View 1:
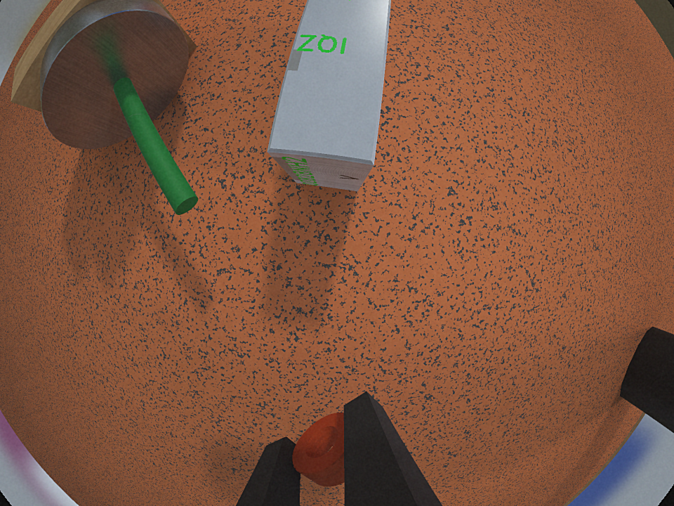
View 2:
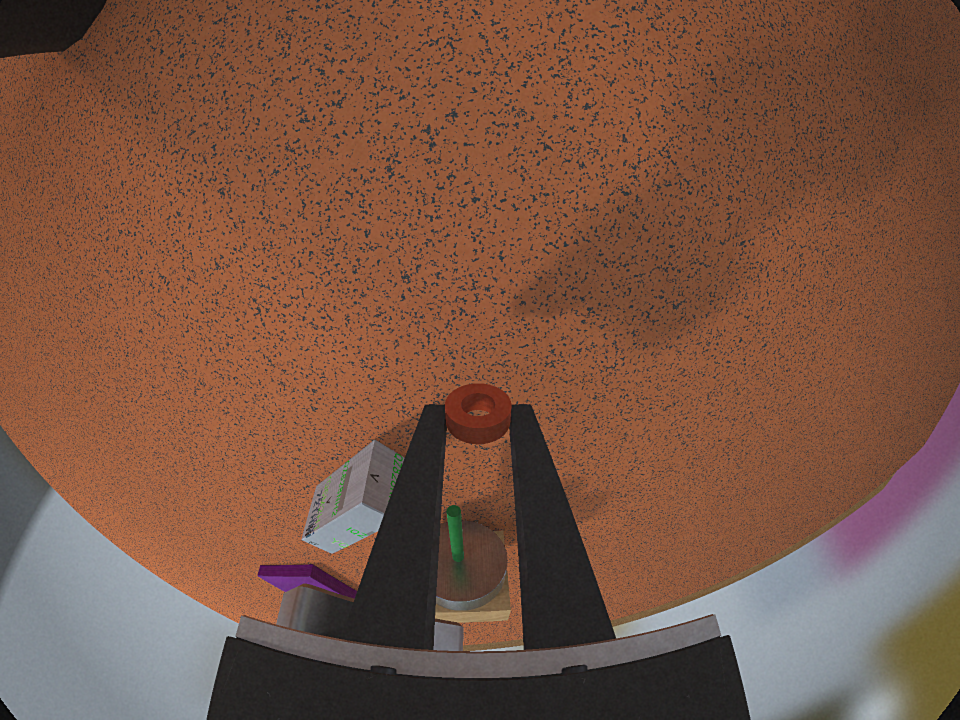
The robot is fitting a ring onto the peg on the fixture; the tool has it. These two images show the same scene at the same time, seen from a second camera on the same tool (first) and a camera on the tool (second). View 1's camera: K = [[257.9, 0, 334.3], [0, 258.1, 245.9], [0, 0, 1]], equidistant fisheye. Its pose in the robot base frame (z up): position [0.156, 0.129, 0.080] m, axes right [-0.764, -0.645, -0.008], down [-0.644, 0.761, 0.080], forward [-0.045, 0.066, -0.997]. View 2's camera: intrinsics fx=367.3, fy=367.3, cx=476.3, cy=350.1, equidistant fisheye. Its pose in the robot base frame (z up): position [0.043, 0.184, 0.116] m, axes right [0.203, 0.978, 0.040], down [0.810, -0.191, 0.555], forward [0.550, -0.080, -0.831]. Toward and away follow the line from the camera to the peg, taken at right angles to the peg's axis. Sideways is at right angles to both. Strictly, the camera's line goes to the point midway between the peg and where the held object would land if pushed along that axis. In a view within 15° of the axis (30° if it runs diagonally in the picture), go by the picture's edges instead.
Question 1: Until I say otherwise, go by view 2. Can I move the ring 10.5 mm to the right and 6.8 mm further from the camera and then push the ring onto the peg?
Not yet. That move goes the wrong way. Shift the ring 10.5 mm to the left and 6.8 mm further from the camera. Then push it straight on.
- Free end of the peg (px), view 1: (186,205)
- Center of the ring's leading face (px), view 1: (321,441)
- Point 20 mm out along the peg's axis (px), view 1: (234,273)
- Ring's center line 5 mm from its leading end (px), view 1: (333,451)
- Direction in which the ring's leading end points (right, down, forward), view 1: [-0.62, -0.79, -0.06]
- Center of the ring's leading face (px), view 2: (478,421)
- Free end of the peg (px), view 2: (453,511)
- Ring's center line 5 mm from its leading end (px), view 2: (478,409)
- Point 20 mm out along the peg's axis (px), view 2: (451,486)
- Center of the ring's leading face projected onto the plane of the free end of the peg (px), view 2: (477,522)
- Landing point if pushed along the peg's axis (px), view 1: (144,235)
